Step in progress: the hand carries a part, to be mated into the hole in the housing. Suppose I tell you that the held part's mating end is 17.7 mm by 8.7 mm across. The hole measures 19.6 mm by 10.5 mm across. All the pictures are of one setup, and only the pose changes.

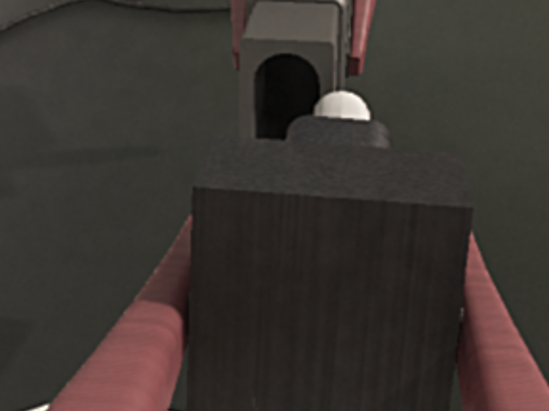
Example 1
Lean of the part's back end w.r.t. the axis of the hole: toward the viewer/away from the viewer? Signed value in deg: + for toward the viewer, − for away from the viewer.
5
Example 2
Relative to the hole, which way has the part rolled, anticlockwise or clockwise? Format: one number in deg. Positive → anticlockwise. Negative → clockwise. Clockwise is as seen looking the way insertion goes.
-2
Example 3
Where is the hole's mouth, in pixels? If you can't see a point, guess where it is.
(286, 112)
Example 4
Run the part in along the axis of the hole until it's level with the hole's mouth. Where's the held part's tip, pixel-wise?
(339, 134)
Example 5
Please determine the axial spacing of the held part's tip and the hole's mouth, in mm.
4.8 mm

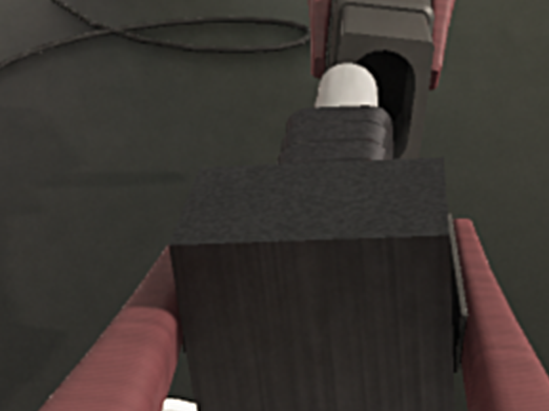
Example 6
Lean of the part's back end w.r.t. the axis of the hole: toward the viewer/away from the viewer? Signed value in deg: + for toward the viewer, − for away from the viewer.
-7
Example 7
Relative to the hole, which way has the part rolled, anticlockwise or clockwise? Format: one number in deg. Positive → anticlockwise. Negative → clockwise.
10
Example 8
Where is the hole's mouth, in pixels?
(379, 109)
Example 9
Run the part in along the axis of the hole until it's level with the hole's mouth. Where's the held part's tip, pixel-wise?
(350, 105)
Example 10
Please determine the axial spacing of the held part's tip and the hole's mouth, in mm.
6.0 mm

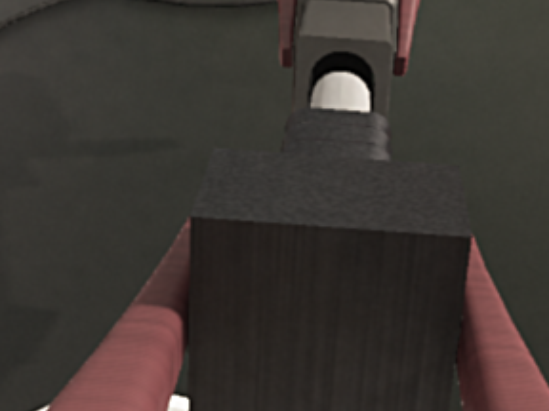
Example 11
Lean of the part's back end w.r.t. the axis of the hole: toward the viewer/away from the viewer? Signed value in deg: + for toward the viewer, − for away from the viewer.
0
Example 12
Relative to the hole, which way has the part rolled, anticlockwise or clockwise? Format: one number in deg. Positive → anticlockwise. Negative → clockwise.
0
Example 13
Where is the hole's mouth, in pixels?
(339, 109)
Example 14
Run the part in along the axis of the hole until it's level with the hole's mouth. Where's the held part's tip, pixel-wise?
(339, 109)
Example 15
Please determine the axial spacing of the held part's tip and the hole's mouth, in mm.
6.6 mm

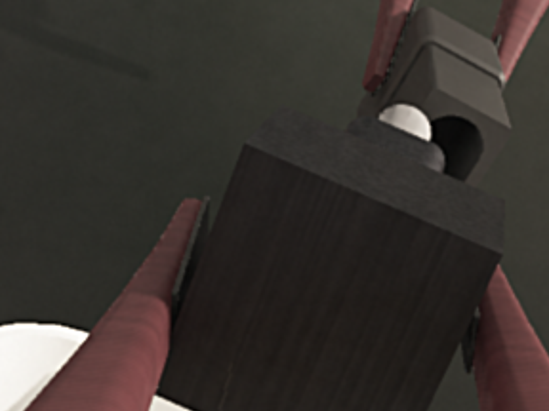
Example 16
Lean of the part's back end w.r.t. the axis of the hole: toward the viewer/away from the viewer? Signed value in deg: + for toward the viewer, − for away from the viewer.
9
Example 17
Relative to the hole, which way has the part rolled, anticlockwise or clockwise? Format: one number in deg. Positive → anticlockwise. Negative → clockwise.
8
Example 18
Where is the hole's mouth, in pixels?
(435, 168)
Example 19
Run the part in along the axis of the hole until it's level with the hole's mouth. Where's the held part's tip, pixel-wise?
(391, 147)
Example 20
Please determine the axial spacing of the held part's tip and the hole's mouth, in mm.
3.8 mm

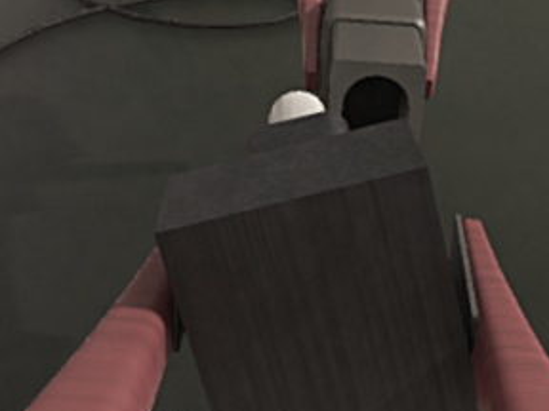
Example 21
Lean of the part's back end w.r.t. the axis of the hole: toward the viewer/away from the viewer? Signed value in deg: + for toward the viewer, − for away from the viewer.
4
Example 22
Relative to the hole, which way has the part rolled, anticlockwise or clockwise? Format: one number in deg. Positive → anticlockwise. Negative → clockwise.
17
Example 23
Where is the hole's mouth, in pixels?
(373, 134)
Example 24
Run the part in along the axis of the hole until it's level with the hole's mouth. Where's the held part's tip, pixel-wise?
(305, 138)
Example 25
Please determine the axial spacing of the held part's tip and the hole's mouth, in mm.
2.9 mm

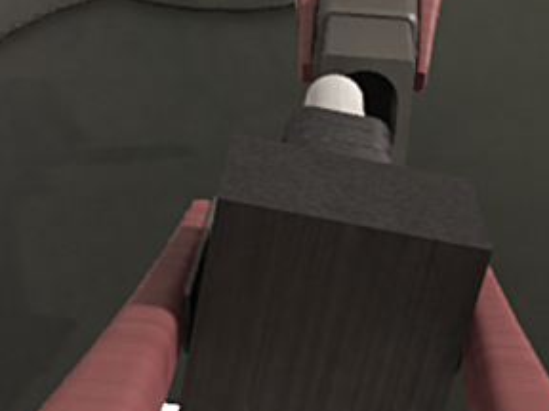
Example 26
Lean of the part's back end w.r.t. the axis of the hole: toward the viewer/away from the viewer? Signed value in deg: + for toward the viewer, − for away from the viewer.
1
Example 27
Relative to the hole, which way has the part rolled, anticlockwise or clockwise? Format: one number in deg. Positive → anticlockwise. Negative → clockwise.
-8
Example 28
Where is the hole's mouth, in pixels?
(362, 127)
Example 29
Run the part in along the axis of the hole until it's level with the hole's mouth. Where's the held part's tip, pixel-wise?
(329, 112)
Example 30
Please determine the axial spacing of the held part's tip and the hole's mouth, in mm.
6.5 mm

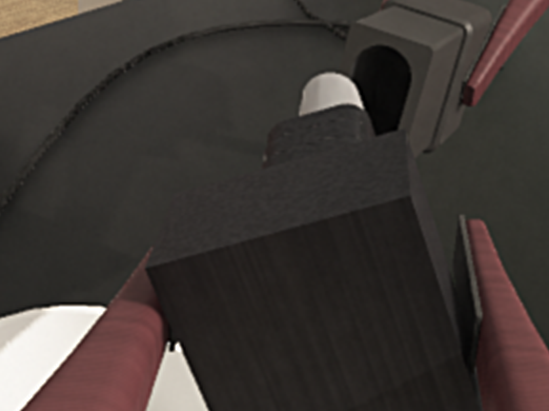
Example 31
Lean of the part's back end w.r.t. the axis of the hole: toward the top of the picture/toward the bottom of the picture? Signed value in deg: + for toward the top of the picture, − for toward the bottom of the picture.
-8
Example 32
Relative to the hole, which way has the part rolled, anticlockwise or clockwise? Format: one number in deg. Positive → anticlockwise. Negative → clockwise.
31
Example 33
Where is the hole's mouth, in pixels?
(374, 101)
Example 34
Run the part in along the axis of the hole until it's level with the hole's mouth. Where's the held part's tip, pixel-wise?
(371, 103)
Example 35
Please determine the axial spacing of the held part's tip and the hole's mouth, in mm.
16.1 mm
